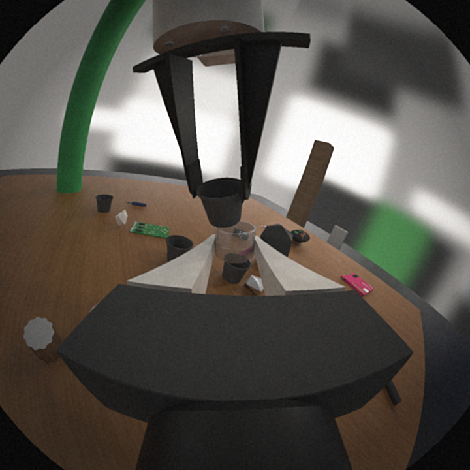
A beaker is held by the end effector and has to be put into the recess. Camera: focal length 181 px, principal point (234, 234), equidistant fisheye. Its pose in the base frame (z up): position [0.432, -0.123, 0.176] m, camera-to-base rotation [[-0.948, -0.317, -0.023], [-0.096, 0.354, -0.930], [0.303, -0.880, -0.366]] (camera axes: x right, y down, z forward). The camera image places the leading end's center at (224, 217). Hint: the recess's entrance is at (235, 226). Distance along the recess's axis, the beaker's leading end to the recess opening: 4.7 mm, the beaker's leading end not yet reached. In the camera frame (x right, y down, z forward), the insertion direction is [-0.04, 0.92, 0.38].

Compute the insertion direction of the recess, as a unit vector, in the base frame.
[-0.26, -0.02, -0.97]
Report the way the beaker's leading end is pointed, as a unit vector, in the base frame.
[-0.32, -0.34, -0.88]
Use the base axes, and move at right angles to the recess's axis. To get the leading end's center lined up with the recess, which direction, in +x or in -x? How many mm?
-x, 9.8 mm
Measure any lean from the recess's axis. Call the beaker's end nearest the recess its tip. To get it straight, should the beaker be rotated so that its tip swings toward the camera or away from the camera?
Toward the camera
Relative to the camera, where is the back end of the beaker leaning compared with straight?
Toward the camera
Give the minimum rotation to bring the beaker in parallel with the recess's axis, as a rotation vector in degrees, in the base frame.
[18, -5, -5]
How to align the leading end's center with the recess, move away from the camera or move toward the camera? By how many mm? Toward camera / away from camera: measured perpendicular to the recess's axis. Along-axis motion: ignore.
Hard to tell from this view: somewhere between 16.0 mm toward and 5.0 mm toward. I'd look again from closer, or from another side.
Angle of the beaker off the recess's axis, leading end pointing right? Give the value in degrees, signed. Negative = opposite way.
7
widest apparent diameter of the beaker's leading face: 32 px
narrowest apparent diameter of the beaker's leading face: 18 px
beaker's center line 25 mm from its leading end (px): (221, 191)
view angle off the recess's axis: 70°
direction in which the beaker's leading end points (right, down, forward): [0.07, 0.76, 0.65]
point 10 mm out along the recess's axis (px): (236, 214)
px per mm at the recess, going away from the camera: 0.4
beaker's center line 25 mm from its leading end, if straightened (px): (225, 188)
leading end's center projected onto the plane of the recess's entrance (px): (224, 223)
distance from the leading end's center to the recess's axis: 11.9 mm
